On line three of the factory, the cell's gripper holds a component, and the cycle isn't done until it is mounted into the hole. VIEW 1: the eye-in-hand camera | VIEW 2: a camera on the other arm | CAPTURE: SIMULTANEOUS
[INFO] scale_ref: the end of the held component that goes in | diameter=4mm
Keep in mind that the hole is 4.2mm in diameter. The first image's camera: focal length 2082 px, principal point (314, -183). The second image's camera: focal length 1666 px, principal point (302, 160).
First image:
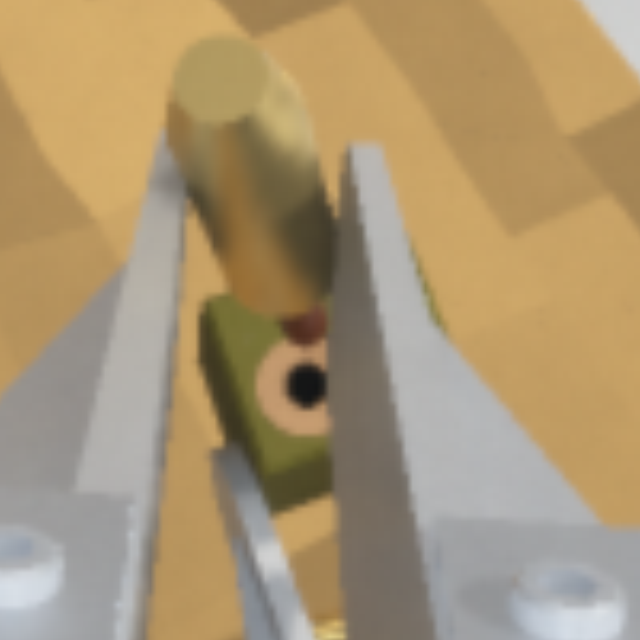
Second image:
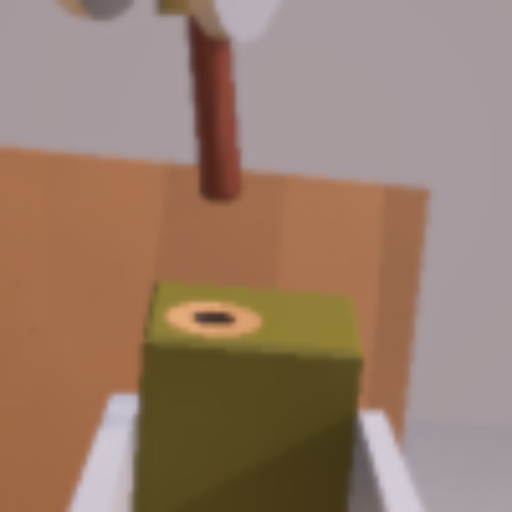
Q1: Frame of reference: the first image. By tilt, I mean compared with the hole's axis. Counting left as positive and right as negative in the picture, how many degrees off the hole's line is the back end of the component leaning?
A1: 9°

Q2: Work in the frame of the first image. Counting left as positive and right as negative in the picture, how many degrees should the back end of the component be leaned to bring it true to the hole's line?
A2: -9°

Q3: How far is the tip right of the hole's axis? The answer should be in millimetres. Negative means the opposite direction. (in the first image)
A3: -1.3

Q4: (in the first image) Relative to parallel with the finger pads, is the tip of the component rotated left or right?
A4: right
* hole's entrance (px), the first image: (306, 385)
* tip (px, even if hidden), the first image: (305, 326)
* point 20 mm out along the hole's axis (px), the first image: (322, 319)
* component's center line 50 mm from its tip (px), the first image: (227, 97)
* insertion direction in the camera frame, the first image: [-0.07, 0.50, 0.86]
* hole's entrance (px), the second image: (213, 319)
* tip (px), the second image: (222, 199)
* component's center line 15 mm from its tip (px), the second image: (209, 42)
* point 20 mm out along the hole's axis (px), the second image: (229, 114)
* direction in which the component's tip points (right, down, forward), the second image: [0.07, 0.98, 0.19]
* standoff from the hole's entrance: 11.2 mm
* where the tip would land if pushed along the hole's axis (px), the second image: (213, 311)
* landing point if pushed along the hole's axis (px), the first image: (297, 362)
